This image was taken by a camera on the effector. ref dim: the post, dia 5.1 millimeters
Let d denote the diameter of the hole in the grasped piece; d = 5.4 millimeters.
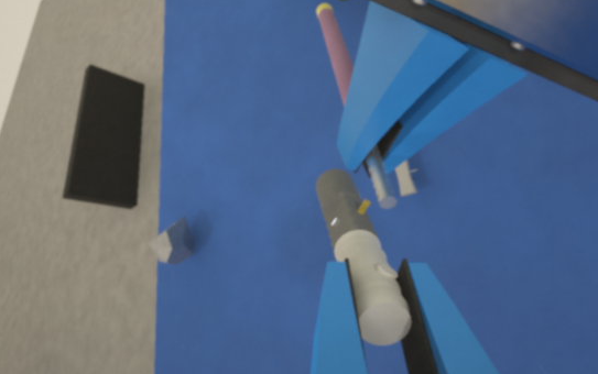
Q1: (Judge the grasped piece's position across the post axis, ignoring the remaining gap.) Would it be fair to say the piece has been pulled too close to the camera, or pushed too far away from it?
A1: pulled
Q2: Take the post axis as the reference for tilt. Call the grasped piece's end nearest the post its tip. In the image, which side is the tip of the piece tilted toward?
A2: Left
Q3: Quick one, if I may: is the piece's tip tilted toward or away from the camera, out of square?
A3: Away
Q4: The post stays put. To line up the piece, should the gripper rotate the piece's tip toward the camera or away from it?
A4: Rotate the tip 13° toward the camera.
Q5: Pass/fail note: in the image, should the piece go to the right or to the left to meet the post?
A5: To the right
